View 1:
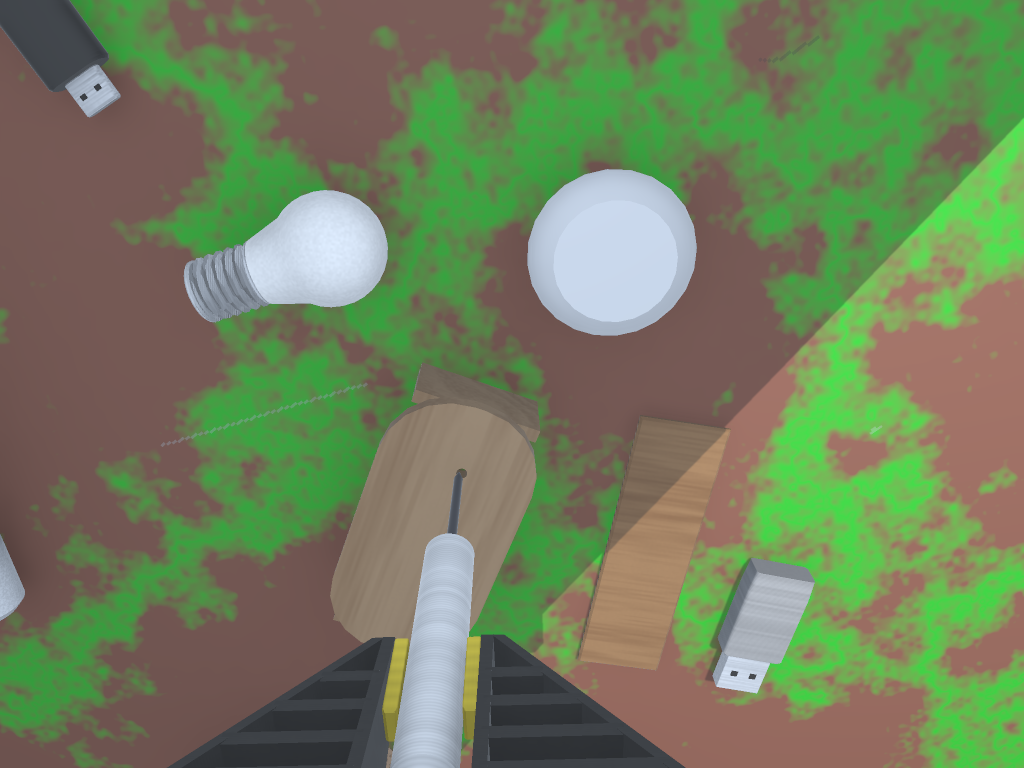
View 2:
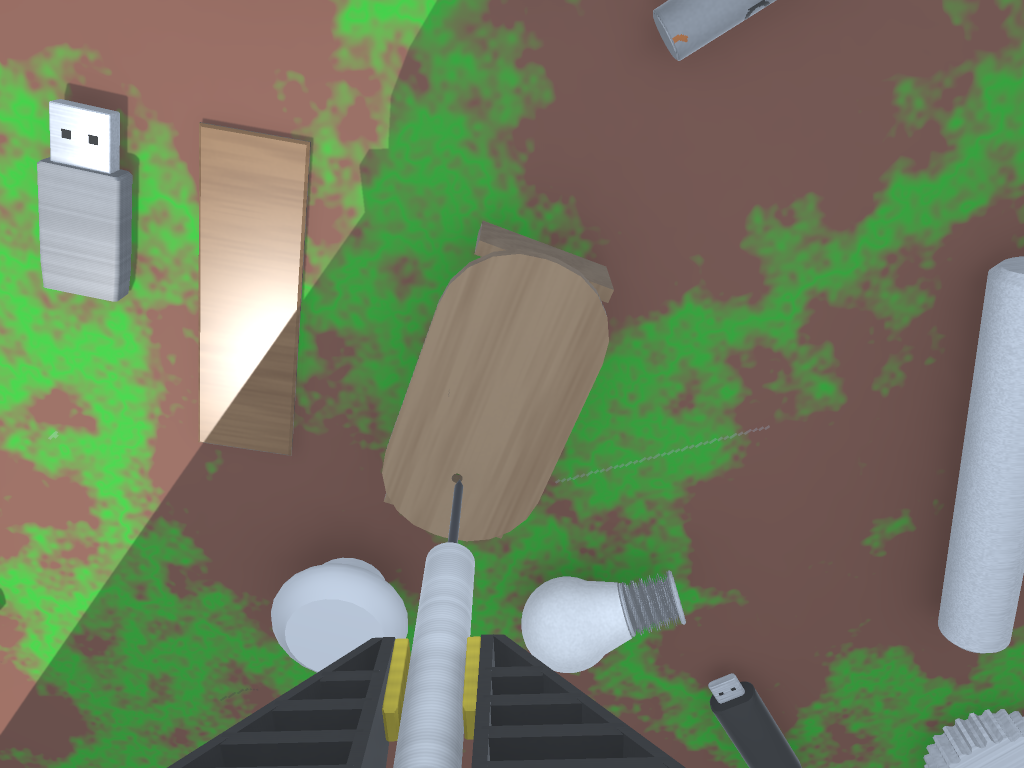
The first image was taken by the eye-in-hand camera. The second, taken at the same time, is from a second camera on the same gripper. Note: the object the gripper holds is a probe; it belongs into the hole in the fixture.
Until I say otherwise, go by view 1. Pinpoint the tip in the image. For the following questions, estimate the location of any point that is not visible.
(459,472)

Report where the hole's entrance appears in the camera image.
(461,473)

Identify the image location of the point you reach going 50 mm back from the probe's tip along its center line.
(441,628)

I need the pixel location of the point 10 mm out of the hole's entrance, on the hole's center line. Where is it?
(459,497)

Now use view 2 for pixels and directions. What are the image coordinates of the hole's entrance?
(457,478)

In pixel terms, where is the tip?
(459,480)

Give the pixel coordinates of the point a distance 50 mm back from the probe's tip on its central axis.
(442,637)

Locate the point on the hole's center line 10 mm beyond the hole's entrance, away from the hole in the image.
(453,503)

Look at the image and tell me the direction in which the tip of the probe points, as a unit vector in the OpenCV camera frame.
[0.00, -0.41, 0.91]

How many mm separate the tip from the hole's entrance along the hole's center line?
0.2 mm

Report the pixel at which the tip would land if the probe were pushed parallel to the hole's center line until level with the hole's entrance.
(459,479)

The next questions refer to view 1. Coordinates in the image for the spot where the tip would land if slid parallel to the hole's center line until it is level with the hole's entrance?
(459,472)

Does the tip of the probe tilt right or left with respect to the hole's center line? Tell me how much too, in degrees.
0°

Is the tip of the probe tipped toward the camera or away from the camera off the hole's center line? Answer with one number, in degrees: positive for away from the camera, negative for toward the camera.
-1

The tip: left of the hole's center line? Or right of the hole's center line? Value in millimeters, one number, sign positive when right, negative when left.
-0.6

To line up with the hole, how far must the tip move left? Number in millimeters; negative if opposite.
-0.6
